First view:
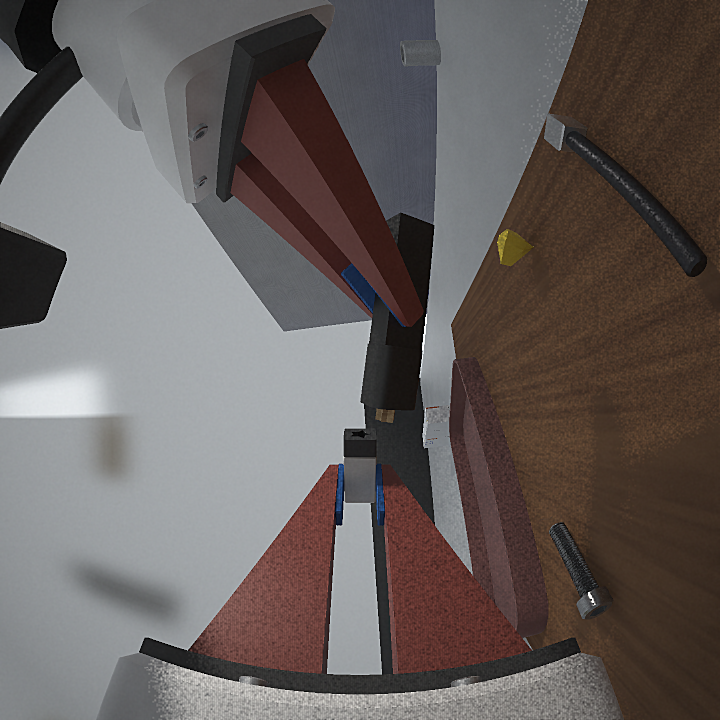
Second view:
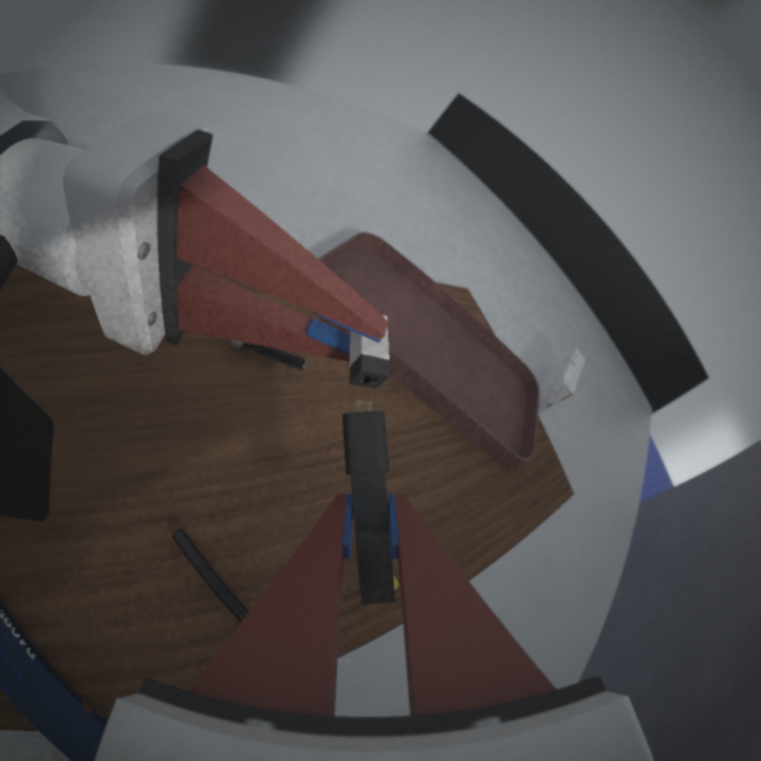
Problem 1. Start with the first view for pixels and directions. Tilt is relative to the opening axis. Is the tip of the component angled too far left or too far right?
Too far left

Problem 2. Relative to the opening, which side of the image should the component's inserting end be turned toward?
Right

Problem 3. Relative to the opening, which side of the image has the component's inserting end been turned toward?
Left

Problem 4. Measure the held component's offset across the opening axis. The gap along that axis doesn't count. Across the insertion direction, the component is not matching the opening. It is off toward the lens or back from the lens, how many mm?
Back from the lens, 1.6 mm.

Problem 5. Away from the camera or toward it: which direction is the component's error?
Away from the camera.

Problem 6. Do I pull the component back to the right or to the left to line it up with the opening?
left

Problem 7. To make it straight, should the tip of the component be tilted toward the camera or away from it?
The tip should be tilted 8° away from the camera.

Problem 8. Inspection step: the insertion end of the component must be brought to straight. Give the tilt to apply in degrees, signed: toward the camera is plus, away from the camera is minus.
-8°
